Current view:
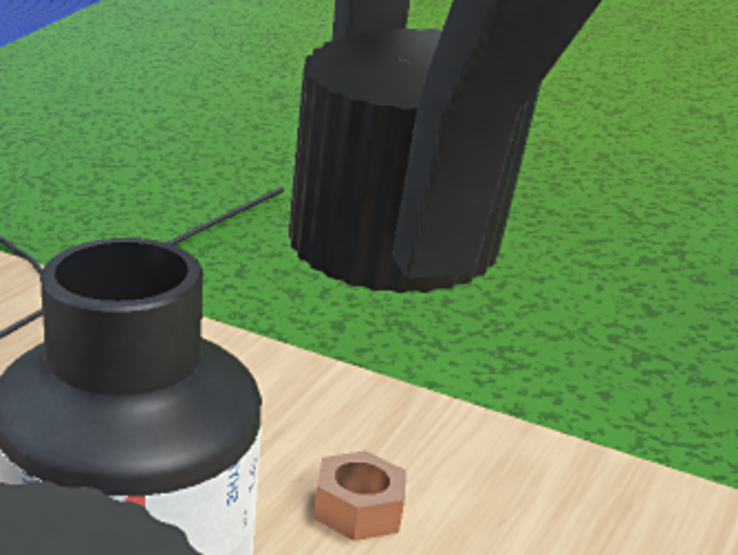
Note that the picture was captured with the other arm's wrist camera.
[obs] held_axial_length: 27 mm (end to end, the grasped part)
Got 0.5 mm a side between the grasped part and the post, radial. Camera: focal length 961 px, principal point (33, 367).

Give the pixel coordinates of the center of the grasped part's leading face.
(390, 238)
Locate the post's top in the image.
(120, 269)
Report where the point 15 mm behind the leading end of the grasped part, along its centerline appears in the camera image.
(405, 147)
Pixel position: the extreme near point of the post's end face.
(109, 306)
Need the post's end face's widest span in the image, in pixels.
156
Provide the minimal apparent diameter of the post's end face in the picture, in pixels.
68
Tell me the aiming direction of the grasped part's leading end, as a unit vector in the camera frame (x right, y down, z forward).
[0.08, 0.79, 0.60]
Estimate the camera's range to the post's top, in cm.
15.2 cm
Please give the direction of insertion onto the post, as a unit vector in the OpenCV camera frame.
[0.07, 0.85, 0.52]
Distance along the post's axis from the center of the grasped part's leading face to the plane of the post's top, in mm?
2.9 mm
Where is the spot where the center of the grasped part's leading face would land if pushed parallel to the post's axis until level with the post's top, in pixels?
(388, 256)
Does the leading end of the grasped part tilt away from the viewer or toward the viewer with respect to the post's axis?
Away
